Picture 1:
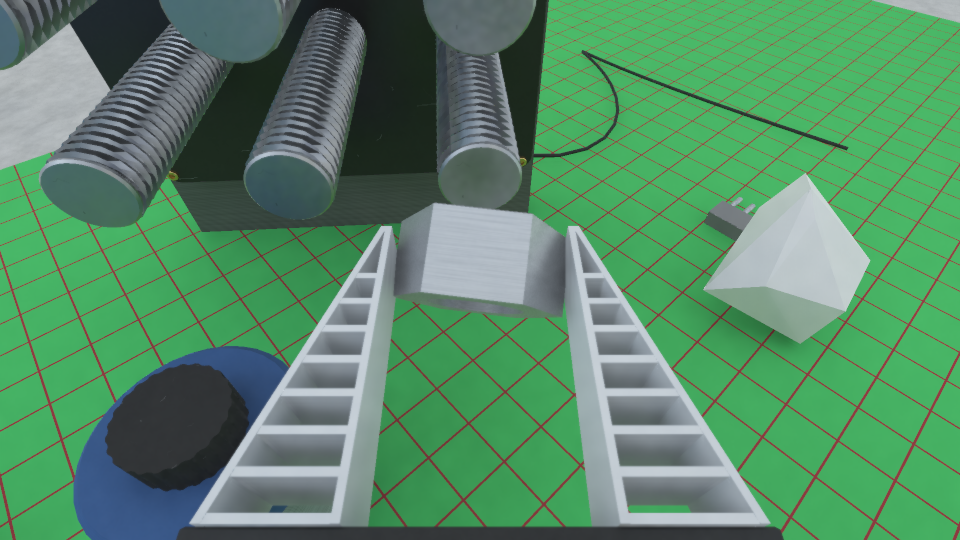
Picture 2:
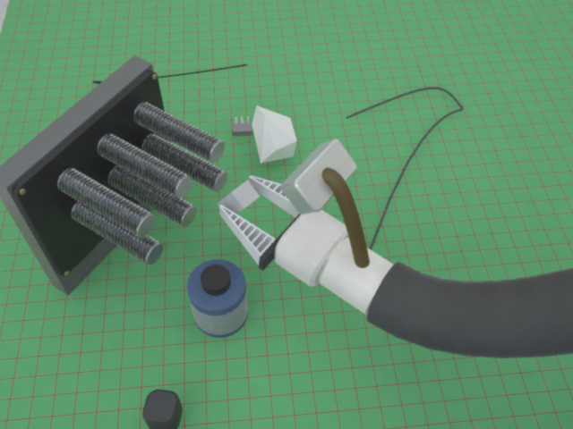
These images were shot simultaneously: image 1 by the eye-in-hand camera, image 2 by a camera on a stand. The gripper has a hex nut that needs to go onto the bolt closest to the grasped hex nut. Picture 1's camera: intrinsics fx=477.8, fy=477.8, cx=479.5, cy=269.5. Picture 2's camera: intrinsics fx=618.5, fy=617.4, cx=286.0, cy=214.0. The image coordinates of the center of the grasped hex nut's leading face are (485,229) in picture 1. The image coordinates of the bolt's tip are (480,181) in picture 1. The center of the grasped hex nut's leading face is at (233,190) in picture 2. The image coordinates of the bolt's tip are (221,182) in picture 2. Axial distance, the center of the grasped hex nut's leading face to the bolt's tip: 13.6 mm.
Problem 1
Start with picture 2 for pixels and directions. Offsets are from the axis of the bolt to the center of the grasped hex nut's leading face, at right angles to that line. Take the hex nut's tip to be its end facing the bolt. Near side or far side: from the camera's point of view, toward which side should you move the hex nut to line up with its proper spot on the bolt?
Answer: Near side

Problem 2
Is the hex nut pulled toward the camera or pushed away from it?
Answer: pushed

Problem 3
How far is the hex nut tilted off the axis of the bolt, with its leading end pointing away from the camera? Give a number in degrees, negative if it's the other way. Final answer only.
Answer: -23

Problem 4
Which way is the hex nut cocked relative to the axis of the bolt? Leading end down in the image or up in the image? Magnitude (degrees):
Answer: 25° up

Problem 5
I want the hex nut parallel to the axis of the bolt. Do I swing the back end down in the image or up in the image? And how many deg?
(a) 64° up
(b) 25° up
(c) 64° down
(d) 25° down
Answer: b

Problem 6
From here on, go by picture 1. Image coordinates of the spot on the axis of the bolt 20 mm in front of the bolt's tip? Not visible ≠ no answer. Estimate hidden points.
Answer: (485,232)

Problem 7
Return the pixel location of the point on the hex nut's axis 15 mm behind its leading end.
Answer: (477,286)

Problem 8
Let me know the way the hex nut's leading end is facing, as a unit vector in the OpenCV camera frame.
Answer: [0.13, -0.98, 0.17]

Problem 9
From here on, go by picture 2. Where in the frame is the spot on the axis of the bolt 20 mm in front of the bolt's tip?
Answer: (237,190)

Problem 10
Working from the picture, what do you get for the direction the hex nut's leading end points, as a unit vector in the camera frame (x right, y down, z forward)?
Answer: [-0.60, -0.80, -0.07]

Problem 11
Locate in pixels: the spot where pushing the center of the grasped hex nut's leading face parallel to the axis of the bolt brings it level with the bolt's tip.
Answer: (222,185)

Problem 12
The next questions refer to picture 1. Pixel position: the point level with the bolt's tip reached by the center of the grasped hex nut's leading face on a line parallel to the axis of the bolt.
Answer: (481,196)

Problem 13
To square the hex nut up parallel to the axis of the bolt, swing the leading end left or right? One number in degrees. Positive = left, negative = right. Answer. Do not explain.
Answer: +13

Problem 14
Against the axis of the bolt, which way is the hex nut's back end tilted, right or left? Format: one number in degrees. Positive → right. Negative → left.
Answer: -13
